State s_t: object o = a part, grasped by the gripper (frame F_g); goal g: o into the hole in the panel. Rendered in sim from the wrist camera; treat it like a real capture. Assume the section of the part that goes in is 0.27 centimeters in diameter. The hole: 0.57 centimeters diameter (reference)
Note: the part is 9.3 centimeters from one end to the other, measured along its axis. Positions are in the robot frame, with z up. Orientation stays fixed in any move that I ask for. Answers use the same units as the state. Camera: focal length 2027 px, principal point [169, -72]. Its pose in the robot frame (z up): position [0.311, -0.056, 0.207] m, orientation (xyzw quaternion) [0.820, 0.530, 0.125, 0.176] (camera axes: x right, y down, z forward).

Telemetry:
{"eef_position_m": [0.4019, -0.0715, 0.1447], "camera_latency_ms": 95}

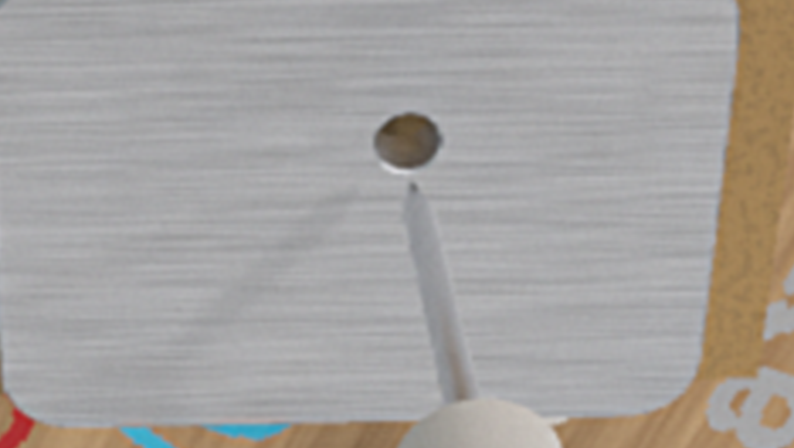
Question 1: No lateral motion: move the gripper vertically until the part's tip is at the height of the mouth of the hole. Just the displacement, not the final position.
[0.0000, 0.0000, -0.0062]
